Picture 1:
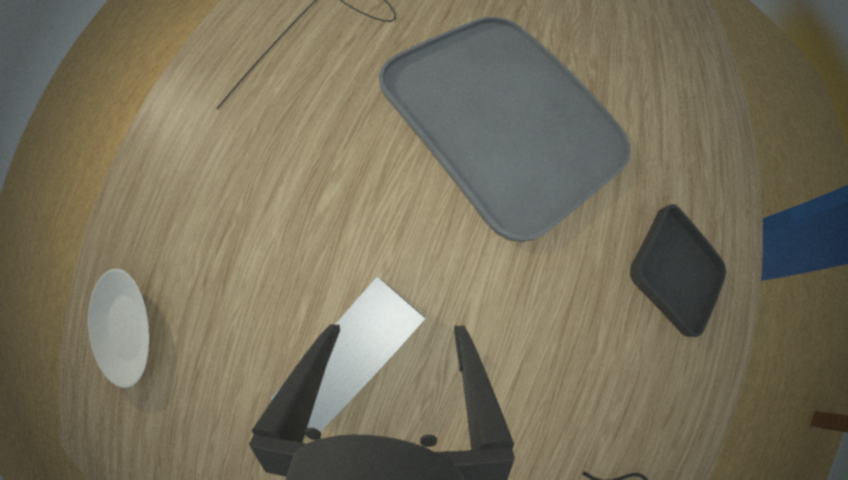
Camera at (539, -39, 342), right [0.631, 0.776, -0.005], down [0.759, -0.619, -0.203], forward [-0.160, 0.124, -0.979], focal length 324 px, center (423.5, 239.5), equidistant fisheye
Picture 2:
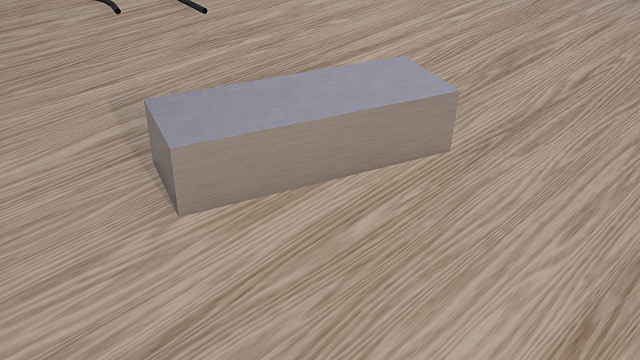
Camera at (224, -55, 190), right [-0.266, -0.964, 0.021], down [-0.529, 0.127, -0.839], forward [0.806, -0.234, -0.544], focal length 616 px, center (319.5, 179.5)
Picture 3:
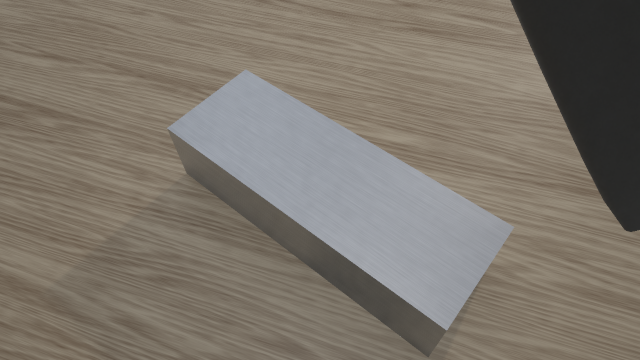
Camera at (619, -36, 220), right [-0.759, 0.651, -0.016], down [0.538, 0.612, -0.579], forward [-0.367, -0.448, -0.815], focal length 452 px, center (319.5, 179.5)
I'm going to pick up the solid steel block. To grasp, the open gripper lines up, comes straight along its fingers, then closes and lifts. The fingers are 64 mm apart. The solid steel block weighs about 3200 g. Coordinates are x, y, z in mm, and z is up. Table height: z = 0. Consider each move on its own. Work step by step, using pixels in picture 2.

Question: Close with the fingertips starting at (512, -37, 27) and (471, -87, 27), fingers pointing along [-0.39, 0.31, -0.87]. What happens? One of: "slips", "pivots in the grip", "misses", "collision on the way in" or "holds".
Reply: Open fingertips: (130, 154) and (239, 183)
Their height above the table: 27 mm
Way in: clear.
The fingers overlap it by 17 mm from their tips.
They meet a corner or a slope.
That's too steep for friction to hold.
Answer: slips

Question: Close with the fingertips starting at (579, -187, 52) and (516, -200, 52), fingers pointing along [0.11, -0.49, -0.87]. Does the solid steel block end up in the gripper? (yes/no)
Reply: Open fingertips: (366, 41) and (426, 79)
Their height above the table: 52 mm
Way in: clear.
Between the pads: nothing. They close 11 mm short of it.
Answer: no
